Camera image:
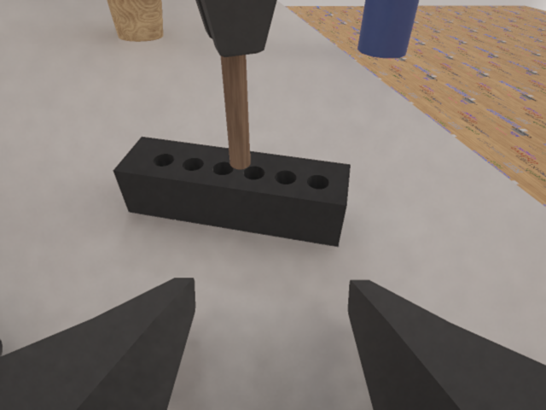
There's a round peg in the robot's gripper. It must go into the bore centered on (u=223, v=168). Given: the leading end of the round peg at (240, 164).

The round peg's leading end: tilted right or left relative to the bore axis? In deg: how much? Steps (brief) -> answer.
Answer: Leading end at (240, 164)
30 mm back along its center line: (235, 89)
If it were straight, that would be at (235, 89)
The difference has a component of 0.0 px left
At about 3.15 px/mm, that's 0.0 / 3.15 = 0.0 mm
Its back end leans asin(0.0 / 30) = 0° that way
Answer: 0°

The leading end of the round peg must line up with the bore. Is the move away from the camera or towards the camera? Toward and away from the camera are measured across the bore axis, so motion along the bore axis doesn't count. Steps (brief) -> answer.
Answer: Leading end at (240, 164), bore at (223, 168)
Gap along the axis ≈ 12.8 mm
Pushed straight in, it lands at (242, 190)
Its miss has a component of 23.0 px towards the camera
Scale that way ≈ 1.55 px/mm
Offset = 23.0 / 1.55 = 14.8 mm
Answer: Away
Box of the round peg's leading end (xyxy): [232, 159, 248, 169]
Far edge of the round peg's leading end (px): (239, 159)
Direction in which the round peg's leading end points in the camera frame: [-0.01, 0.72, 0.70]
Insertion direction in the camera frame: [-0.01, 0.72, 0.70]
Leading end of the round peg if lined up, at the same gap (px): (220, 143)
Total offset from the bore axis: 16.3 mm
